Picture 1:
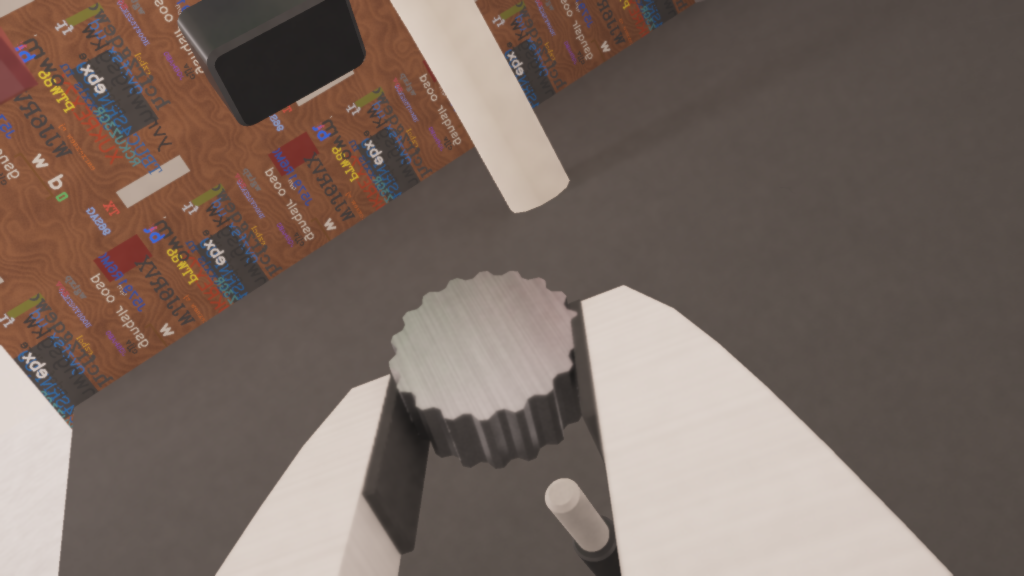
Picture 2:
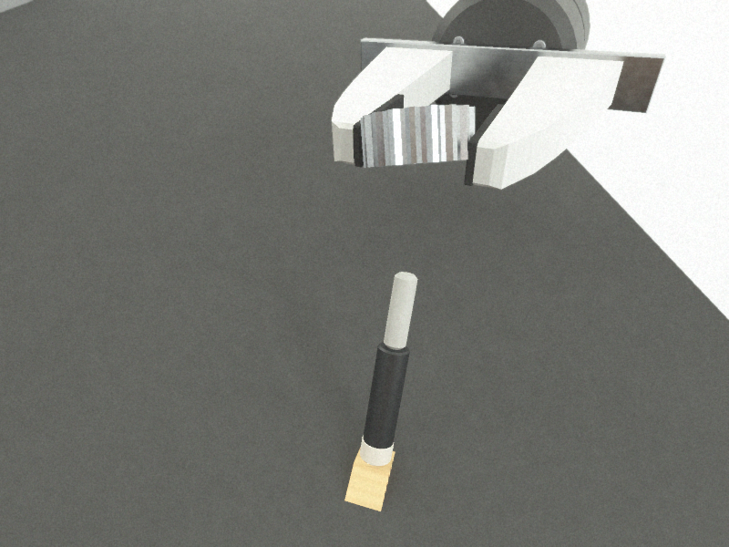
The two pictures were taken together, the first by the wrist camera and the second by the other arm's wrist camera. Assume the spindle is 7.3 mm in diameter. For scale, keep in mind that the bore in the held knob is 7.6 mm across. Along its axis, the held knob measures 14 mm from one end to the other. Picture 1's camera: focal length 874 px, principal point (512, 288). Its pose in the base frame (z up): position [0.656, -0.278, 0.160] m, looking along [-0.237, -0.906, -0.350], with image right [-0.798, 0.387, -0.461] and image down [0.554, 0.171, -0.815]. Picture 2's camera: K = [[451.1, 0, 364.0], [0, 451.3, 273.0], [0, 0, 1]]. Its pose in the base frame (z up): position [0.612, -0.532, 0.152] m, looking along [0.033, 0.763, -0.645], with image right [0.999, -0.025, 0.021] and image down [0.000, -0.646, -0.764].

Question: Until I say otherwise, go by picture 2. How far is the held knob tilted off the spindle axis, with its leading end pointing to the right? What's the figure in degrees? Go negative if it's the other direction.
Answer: 12

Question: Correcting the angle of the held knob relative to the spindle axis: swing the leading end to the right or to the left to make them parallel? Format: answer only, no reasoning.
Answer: Left

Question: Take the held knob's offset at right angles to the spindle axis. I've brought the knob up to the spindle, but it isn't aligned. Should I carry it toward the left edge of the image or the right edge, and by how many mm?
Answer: The right edge, 1.9 mm

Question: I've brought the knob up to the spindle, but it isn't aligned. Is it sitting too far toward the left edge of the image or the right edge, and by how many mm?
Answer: The left edge, 1.9 mm

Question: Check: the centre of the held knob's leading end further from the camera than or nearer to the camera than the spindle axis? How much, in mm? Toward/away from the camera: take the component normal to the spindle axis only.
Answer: Nearer, 4.9 mm

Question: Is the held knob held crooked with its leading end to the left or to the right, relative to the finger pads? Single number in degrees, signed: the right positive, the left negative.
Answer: 12
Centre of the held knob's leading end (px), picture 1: (498, 390)
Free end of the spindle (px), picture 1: (560, 493)
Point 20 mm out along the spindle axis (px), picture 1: (527, 450)
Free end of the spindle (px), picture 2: (406, 273)
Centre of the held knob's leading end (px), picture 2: (419, 163)
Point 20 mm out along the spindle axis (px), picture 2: (417, 210)
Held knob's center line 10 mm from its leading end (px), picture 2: (417, 127)
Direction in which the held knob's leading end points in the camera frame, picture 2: [0.07, 0.97, 0.22]
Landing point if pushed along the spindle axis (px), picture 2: (400, 276)
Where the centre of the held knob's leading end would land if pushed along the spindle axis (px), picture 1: (557, 469)
